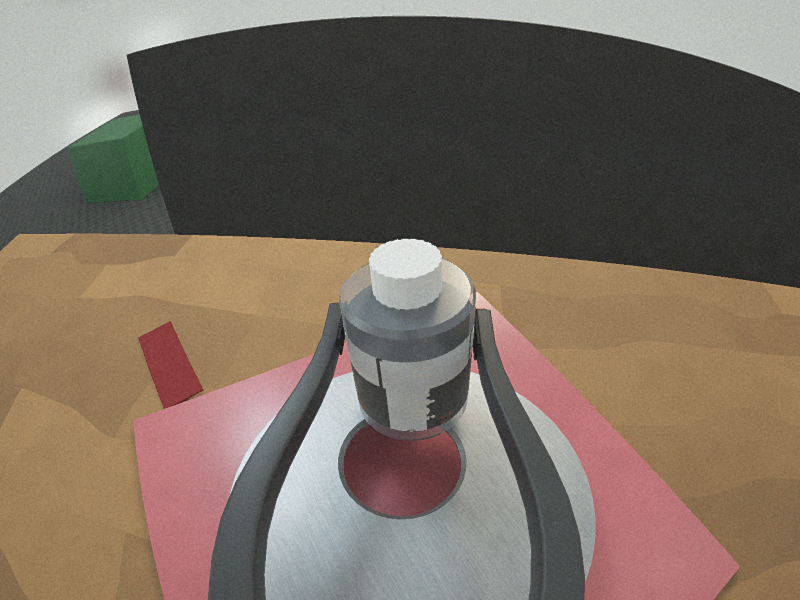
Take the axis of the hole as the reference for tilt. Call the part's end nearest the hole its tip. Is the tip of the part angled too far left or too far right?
Too far right
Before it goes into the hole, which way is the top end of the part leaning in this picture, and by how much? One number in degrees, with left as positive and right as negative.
2°
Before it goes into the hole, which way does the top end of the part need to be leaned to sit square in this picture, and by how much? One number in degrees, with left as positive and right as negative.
-2°
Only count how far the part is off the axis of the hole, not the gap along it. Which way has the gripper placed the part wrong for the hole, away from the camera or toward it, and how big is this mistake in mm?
Away from the camera, 26.2 mm.
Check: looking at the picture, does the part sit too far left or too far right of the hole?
Too far right
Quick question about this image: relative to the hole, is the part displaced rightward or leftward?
It's displaced rightward.
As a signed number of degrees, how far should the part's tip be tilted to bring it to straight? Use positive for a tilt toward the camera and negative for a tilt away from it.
-2°
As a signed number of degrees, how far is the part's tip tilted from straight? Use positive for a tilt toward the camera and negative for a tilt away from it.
+2°
